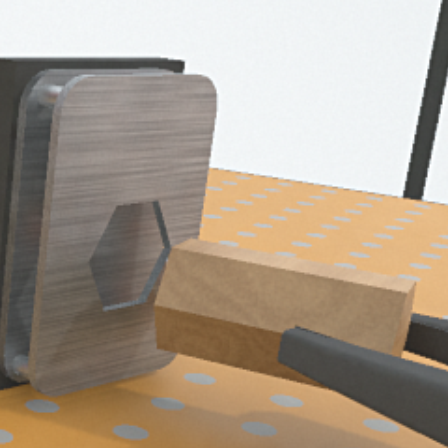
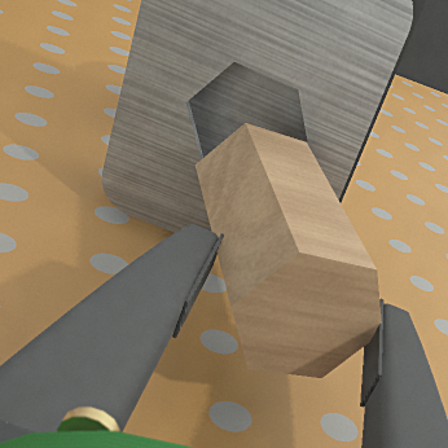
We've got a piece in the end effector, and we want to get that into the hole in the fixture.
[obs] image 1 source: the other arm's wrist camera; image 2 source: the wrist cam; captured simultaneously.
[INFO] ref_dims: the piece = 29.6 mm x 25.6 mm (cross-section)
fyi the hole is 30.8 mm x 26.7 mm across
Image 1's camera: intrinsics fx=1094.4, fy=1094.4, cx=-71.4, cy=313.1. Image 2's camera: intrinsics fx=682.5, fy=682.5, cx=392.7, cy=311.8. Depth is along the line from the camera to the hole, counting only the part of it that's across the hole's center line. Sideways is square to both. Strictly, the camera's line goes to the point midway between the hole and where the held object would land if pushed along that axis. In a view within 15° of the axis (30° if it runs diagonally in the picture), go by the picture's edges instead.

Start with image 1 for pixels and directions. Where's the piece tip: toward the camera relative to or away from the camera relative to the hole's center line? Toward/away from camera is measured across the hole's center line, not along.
away

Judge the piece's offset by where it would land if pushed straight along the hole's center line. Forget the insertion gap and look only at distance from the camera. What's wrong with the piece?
Too far from the camera.

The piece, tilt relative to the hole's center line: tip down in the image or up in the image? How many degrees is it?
down, 6.1°

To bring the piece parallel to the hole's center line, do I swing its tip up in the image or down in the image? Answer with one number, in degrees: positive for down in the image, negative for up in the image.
-6.1

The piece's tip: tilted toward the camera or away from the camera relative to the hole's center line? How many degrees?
toward, 20.1°

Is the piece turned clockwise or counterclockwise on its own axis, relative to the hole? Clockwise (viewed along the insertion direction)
clockwise

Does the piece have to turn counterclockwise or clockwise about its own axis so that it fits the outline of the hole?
counterclockwise

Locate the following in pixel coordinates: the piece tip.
(173, 292)

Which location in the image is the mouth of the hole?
(131, 255)

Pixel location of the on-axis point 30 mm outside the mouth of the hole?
(230, 286)

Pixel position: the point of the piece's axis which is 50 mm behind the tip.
(386, 338)

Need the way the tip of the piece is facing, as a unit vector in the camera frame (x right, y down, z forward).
[-0.86, -0.21, 0.47]

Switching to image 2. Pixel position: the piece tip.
(257, 182)

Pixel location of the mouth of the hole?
(249, 128)

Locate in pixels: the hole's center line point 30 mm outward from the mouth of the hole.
(221, 169)

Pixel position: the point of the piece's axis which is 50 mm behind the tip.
(307, 309)

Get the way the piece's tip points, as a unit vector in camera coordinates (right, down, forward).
[-0.32, -0.60, 0.73]

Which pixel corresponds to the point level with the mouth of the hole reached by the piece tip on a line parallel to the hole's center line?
(264, 168)

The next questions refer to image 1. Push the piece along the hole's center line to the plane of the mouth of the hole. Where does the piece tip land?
(144, 283)
